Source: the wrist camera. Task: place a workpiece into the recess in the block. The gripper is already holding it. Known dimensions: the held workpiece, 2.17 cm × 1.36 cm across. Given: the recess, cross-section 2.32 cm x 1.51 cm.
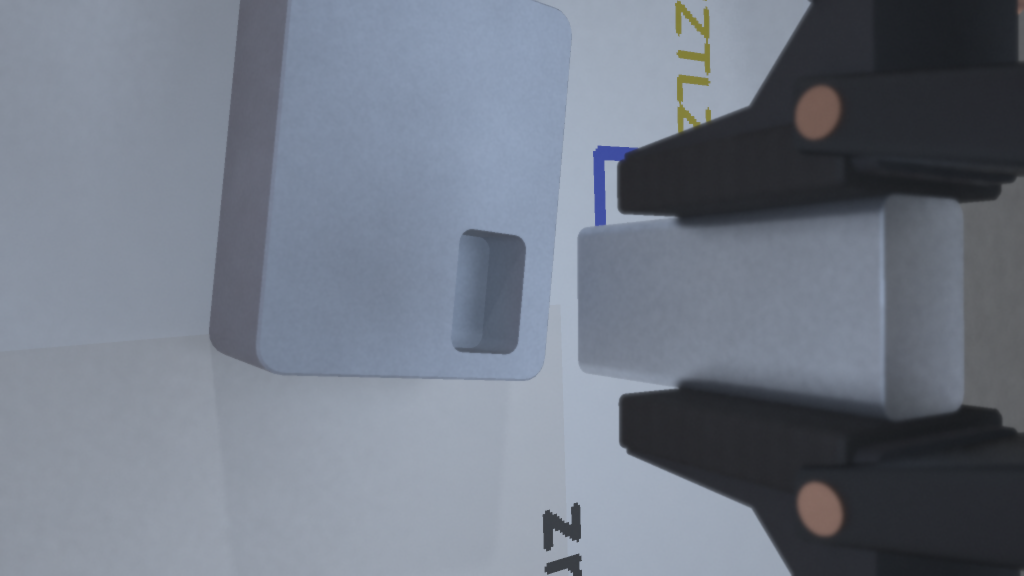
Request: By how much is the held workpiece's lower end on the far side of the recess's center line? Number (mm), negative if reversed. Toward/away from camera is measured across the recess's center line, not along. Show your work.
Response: Tip at [613, 299], recess at [489, 292]
Gap along the axis ≈ 37.4 mm
Pushed straight in, it lands at [484, 292]
Its miss has a component of 5.2 px towards the camera
Scale that way ≈ 4.46 px/mm
Offset = 5.2 / 4.46 = 1.2 mm
Final answer: -1.2

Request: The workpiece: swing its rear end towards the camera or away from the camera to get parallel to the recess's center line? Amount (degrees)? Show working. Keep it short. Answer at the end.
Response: If it were straight, the workpiece would be seen about 41° from end-on
It's seen about 38° from end-on
Its rear end leans 41 - 38 = 3° towards the camera, so its tip points away from the camera
Final answer: away, 3°

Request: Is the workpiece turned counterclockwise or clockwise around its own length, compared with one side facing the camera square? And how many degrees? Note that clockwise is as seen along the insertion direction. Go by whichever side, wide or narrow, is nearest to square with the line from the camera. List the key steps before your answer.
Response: Across its tip, its midline runs from [613, 227] to [614, 371]
Square to the camera, that would run from [615, 227] to [612, 371]
So it's rolled about 2° counterclockwise
Final answer: counterclockwise, 2°

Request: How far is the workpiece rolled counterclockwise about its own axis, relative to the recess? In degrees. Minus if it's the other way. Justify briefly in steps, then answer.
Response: Across its tip, its midline runs from [613, 227] to [614, 371]
Matched to the recess, that would run from [618, 228] to [609, 371]
So it's rolled about 5° counterclockwise
Final answer: 5

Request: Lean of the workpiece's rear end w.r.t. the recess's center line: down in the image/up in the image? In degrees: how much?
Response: up, 1°

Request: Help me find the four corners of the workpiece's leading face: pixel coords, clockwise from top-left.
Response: [576, 226], [648, 229], [649, 368], [577, 374]

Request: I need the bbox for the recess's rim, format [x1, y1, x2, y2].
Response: [449, 227, 527, 354]

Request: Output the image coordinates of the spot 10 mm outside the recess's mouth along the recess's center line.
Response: [518, 294]

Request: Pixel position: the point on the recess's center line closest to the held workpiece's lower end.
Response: [619, 300]
